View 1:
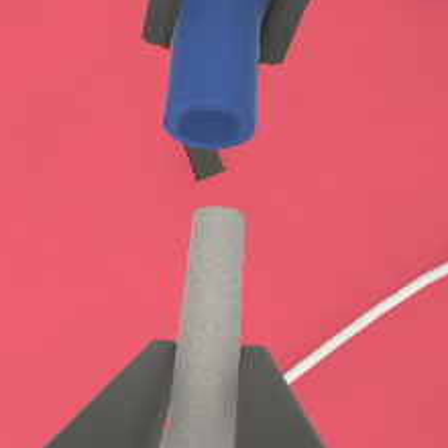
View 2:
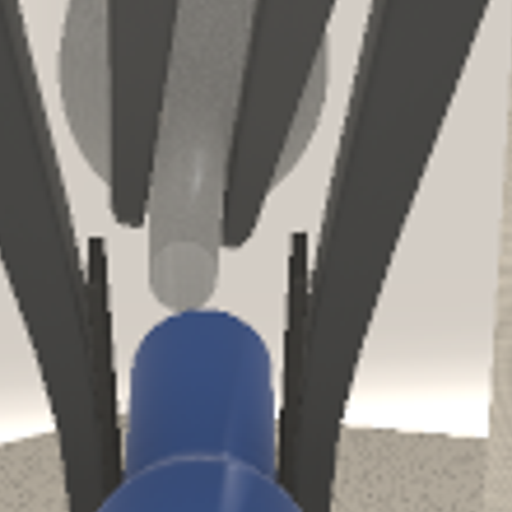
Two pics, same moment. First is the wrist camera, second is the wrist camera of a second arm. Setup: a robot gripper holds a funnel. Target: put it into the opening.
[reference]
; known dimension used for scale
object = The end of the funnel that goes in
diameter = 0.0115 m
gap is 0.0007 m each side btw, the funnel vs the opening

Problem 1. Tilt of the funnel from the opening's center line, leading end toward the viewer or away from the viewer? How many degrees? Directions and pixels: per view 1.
Toward, 3°

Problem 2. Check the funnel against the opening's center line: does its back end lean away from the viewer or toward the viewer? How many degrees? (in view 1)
Away, 3°

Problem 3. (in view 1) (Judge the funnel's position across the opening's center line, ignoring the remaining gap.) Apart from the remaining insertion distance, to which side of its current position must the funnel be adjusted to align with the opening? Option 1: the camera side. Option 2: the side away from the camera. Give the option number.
2

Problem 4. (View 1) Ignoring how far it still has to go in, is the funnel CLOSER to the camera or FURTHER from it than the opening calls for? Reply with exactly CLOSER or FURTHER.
CLOSER

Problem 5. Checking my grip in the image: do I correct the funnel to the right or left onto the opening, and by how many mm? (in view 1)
Left, 3 mm

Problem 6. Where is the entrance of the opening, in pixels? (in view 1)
(209, 127)

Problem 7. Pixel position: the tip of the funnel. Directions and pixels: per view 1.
(218, 216)

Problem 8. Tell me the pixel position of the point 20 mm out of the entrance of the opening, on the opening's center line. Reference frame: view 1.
(201, 221)

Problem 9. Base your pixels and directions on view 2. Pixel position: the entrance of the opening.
(201, 376)

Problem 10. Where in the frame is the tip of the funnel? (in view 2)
(183, 277)

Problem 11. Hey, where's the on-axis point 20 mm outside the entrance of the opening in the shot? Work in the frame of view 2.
(203, 289)

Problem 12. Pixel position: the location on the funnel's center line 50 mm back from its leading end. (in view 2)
(191, 116)

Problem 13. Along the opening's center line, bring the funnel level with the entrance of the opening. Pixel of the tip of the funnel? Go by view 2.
(180, 362)

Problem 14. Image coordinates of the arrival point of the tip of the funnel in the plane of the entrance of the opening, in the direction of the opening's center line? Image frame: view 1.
(225, 124)
